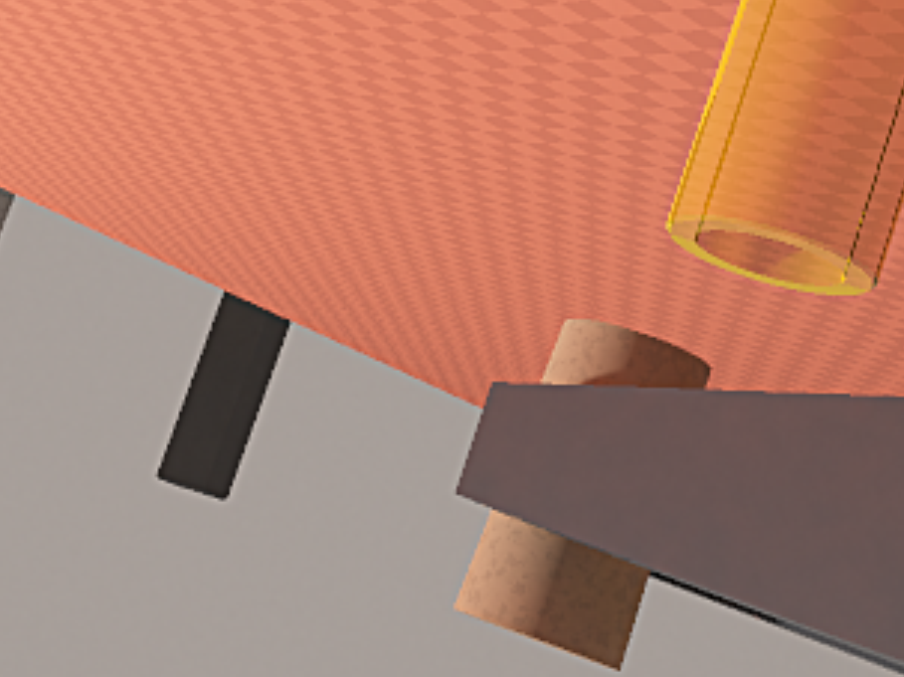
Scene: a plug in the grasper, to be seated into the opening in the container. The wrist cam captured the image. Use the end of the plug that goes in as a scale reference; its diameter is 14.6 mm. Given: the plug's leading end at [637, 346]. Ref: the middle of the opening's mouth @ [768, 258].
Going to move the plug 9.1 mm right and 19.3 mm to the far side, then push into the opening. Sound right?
Yes. It's already straight, so go ahead.
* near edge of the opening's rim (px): [776, 240]
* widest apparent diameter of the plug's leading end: 154 px
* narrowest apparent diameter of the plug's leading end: 27 px
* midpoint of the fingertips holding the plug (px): [563, 480]
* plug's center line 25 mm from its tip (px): [547, 604]
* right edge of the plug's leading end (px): [711, 370]
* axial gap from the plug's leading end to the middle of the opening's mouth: 16.4 mm
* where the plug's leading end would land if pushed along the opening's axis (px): [691, 181]
